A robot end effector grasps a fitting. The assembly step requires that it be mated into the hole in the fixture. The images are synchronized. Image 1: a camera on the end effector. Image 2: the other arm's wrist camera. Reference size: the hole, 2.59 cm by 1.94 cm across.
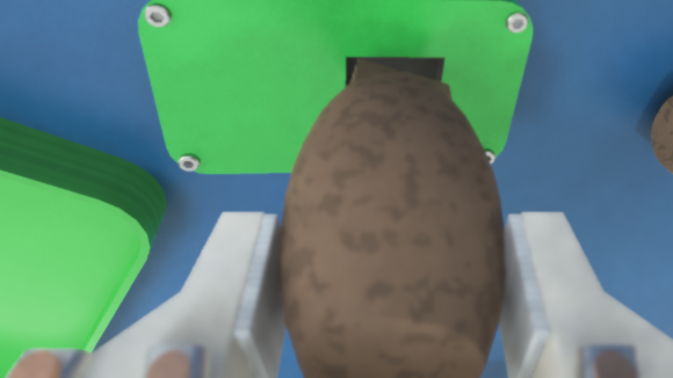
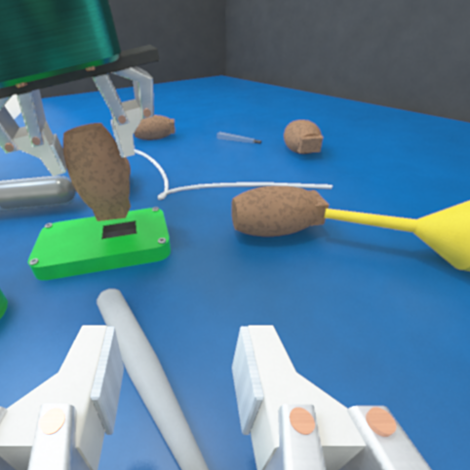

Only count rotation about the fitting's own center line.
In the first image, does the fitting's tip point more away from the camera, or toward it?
away

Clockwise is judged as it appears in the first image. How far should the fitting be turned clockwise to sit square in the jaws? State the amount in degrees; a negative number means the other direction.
-18

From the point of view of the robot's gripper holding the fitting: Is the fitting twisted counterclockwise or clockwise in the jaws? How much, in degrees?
18 degrees clockwise

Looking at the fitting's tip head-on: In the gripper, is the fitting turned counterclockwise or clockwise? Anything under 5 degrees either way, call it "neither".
counterclockwise
